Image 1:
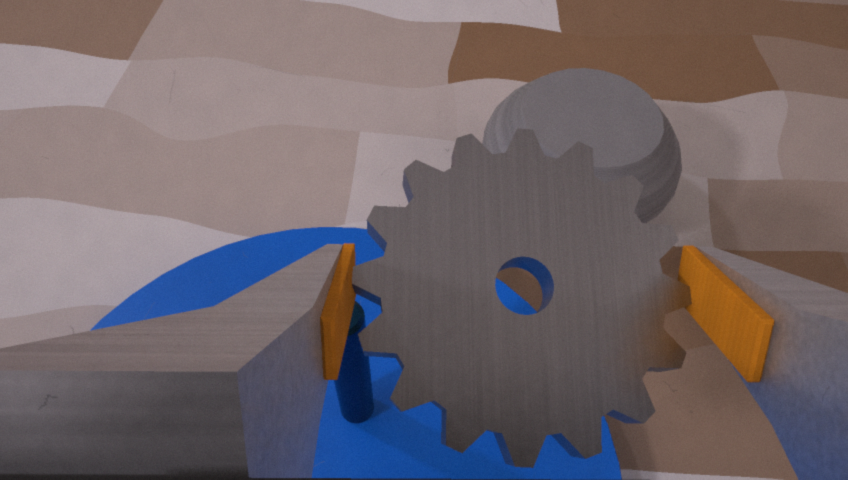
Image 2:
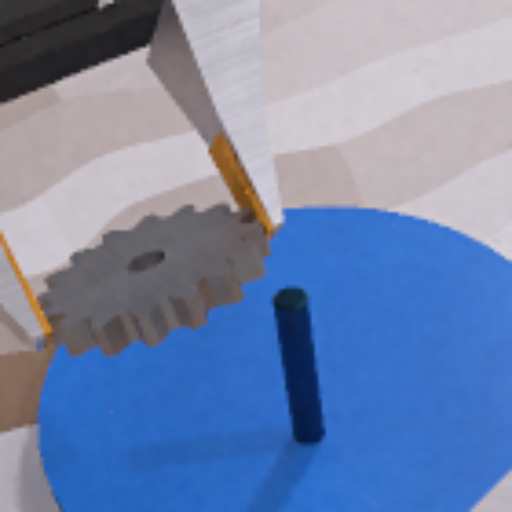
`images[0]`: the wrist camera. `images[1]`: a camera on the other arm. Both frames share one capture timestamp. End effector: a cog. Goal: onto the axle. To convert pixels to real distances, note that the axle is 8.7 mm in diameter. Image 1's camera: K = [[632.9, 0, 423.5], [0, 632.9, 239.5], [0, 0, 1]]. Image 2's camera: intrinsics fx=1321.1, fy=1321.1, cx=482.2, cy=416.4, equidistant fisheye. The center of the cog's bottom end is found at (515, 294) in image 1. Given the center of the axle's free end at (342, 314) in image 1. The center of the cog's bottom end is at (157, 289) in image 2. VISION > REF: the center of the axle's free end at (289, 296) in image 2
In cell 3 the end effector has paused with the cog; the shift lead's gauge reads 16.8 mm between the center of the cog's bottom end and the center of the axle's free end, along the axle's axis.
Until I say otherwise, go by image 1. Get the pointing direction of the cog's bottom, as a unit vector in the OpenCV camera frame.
[-0.07, 0.28, 0.96]
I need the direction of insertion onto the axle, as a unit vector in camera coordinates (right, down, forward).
[-0.03, 0.58, 0.82]
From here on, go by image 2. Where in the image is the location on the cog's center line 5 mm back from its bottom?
(149, 270)
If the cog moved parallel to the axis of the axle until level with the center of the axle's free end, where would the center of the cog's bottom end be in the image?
(169, 341)
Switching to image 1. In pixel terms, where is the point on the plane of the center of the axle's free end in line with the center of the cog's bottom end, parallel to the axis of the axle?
(502, 338)
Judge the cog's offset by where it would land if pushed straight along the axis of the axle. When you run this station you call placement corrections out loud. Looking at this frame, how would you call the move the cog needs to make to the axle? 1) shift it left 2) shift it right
1
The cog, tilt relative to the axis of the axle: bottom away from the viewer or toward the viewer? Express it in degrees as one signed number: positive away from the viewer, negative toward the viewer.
19
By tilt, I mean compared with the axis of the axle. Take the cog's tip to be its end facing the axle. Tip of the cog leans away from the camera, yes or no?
Yes
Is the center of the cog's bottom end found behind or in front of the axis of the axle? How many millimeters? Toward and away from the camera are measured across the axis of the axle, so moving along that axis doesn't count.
3.3 mm in front
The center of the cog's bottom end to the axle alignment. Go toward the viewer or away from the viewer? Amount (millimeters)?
3.3 mm away
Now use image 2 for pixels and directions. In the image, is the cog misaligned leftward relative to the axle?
Yes
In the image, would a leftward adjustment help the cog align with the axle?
No
